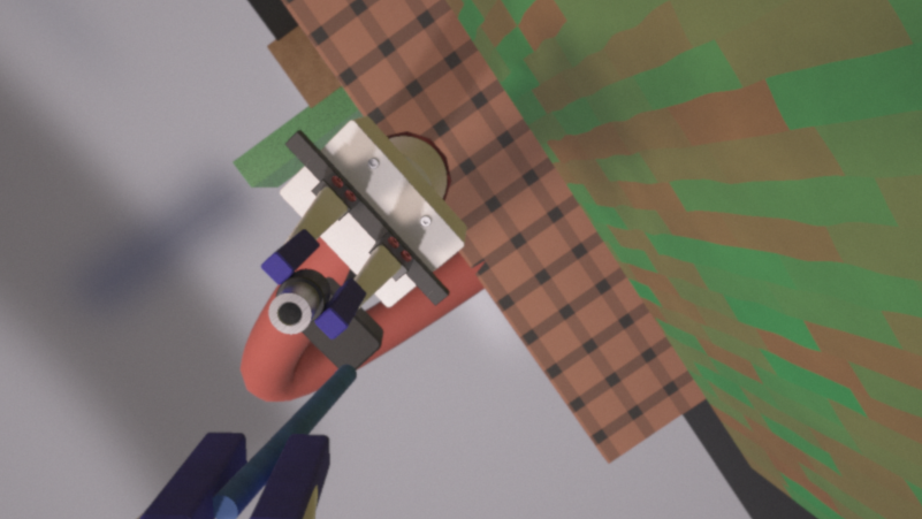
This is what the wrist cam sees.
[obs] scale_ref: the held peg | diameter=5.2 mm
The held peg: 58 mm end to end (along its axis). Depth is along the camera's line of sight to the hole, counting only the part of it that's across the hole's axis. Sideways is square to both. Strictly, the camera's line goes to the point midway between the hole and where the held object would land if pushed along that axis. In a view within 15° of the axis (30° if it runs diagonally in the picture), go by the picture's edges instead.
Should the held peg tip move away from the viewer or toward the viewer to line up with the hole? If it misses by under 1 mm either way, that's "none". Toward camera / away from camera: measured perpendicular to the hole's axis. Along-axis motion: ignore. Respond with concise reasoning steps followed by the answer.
Tip at [347, 373], hole at [289, 313]
Gap along the axis ≈ 8.9 mm
Pushed straight in, it lands at [351, 360]
Its miss has a component of 14.1 px away from the viewer
Scale that way ≈ 3.44 px/mm
Offset = 14.1 / 3.44 = 4.1 mm
Final answer: toward
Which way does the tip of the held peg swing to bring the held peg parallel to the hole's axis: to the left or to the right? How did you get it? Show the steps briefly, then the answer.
Tip at [347, 373]
50 mm back along its center line: [249, 481]
If it were straight, that would be at [310, 486]
The difference has a component of 55.8 px to the left
At about 5.65 px/mm, that's 55.8 / 5.65 = 9.9 mm
Its back end leans asin(9.9 / 50) = 11° that way, so its tip points to the right
Final answer: left
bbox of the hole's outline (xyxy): [278, 302, 301, 325]
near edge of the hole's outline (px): [295, 303]
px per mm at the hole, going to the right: 3.7
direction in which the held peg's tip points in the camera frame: [0.25, -0.22, 0.94]
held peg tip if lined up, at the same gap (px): [282, 324]
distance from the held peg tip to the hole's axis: 21.2 mm
